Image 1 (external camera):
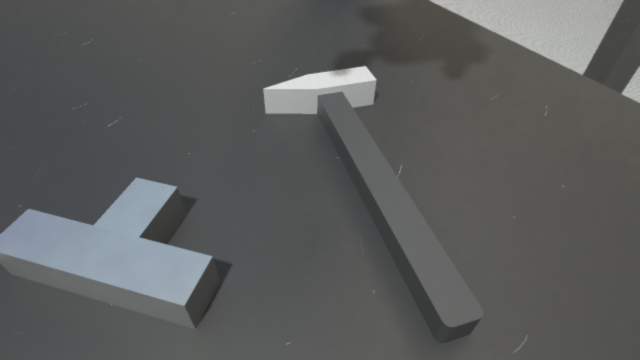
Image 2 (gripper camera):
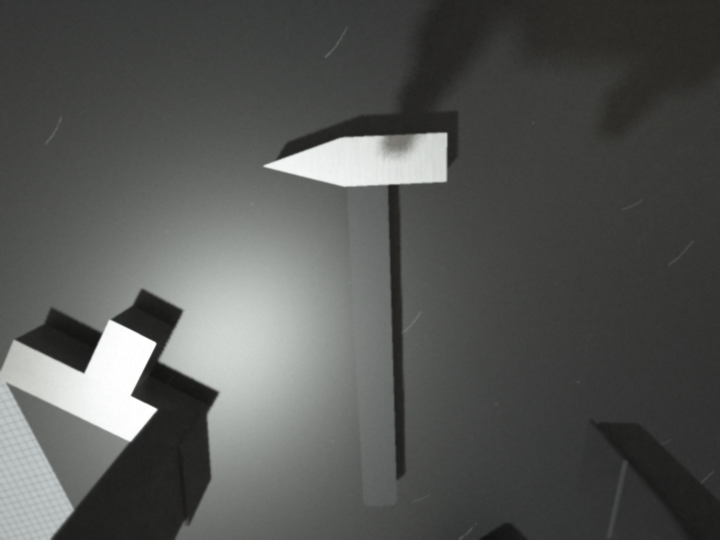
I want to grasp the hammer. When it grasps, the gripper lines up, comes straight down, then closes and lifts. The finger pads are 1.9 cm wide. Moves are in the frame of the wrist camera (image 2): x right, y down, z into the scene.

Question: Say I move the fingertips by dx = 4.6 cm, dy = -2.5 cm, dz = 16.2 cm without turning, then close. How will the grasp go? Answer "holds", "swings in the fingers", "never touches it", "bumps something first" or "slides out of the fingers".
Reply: bumps something first

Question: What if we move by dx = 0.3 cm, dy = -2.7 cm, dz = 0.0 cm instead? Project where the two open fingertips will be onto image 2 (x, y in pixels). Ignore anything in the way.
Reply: (223, 332) and (595, 343)

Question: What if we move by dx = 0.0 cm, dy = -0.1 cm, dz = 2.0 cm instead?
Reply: (234, 412) and (545, 421)
